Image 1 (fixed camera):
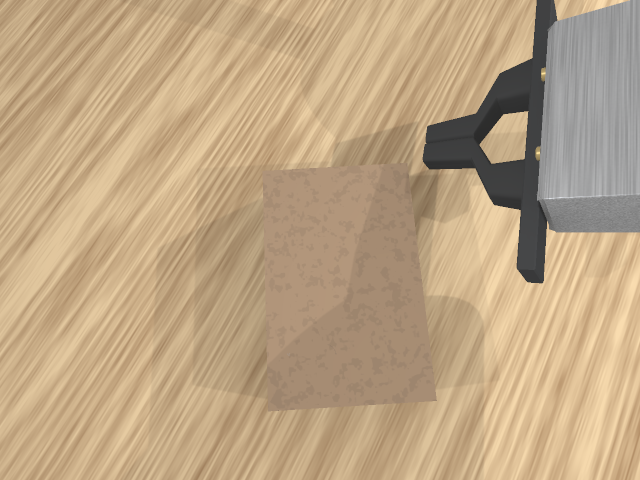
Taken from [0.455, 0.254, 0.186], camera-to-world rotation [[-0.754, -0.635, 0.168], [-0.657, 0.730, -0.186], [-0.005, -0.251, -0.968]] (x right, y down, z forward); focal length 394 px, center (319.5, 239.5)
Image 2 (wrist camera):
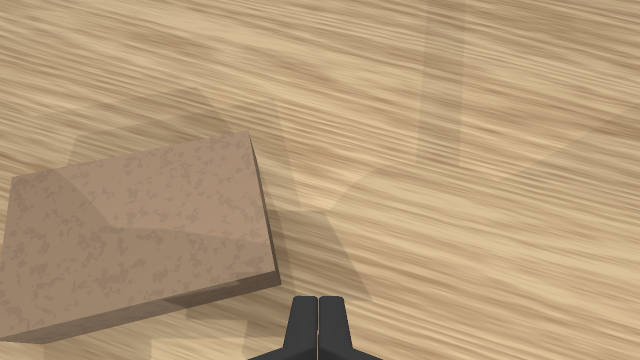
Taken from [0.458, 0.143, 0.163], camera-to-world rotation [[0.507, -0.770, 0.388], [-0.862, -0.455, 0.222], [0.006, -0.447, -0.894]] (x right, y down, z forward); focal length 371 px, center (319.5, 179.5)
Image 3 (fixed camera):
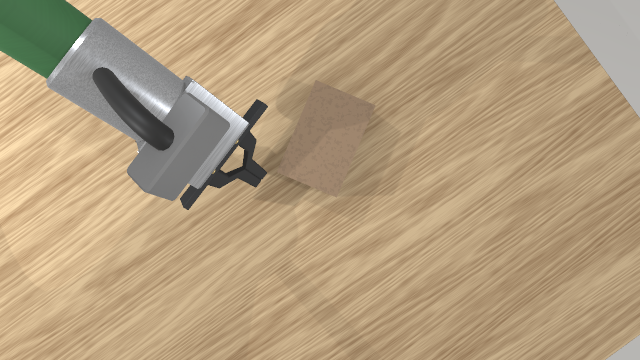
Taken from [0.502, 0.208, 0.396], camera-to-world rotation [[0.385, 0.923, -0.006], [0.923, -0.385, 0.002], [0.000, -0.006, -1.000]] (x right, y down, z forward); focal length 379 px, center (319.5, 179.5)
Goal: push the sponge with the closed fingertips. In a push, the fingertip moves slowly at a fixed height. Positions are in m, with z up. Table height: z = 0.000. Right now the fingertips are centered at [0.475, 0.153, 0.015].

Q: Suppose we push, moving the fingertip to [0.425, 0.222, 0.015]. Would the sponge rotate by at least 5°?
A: No

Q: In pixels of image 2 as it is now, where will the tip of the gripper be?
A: [88, 330]
